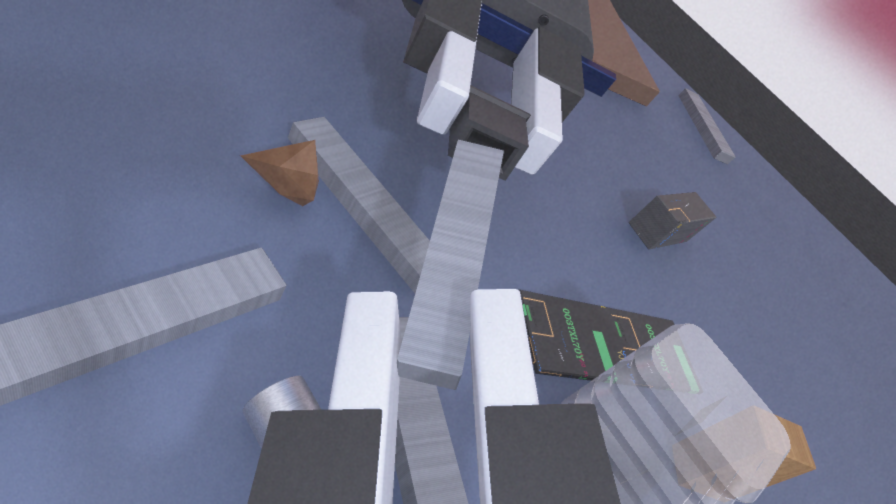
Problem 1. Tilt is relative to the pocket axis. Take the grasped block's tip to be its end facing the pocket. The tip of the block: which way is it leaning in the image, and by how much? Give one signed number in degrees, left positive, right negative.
-8°
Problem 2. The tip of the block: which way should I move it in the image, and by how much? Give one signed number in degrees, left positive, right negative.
8°
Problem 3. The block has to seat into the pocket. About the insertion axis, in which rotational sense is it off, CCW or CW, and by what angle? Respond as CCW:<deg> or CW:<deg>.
CCW:16
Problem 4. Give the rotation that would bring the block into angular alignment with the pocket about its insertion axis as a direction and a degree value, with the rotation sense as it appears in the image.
clockwise 16 deg
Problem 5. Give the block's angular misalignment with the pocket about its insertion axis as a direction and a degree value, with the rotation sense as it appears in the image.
anticlockwise 16 deg
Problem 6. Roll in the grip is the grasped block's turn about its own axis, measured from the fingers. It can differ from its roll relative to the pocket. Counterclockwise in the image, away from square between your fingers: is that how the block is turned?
No
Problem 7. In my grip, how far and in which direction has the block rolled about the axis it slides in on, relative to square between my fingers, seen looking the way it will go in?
9° clockwise
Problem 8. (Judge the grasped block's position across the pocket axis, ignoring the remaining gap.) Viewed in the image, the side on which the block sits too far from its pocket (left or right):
Left
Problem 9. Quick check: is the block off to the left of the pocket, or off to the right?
It's off to the left.
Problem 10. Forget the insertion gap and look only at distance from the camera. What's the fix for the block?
Move it away from the camera.
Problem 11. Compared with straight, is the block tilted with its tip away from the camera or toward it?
It's tilted with its tip toward the camera.
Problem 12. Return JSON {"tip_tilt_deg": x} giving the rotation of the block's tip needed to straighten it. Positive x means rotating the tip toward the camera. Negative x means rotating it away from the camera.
{"tip_tilt_deg": -6}
